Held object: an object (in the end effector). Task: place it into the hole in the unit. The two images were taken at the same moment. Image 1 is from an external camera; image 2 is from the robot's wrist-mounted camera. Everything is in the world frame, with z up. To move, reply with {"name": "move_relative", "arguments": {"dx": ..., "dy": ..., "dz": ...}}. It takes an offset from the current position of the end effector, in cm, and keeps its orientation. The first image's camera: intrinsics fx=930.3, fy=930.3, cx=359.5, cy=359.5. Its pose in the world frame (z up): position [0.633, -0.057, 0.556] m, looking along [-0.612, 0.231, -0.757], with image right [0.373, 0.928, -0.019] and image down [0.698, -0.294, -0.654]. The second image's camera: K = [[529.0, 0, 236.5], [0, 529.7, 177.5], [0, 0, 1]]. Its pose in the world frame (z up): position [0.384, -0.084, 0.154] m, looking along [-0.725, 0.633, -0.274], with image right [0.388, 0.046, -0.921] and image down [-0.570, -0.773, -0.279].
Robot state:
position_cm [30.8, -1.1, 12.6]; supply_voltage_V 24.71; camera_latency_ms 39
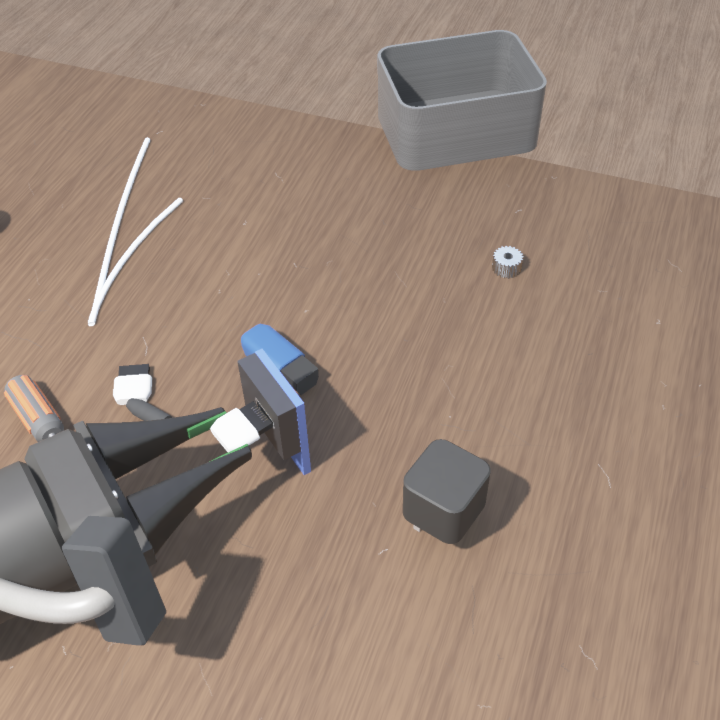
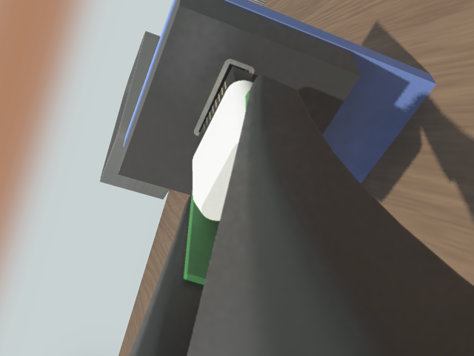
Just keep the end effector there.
{"name": "move_relative", "arguments": {"dx": 0.0, "dy": 0.0, "dz": 0.0}}
